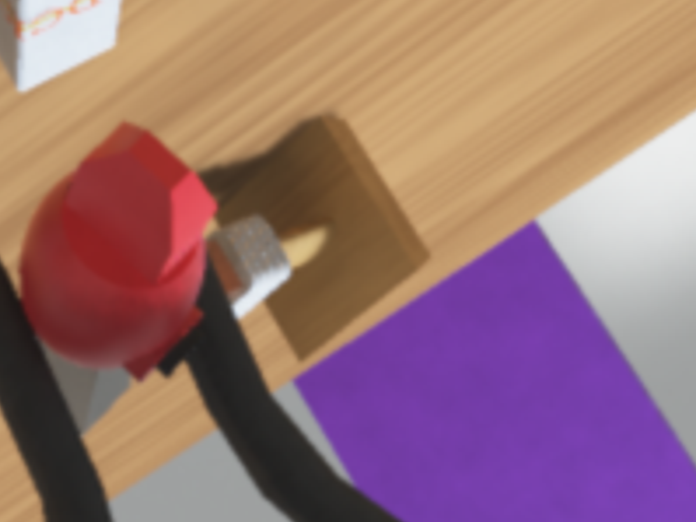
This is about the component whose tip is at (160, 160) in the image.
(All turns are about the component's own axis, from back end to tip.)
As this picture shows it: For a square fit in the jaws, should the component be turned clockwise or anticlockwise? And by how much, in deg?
18 degrees clockwise
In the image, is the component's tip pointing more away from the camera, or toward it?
Toward
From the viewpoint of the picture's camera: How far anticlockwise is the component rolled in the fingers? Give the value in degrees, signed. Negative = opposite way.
+18
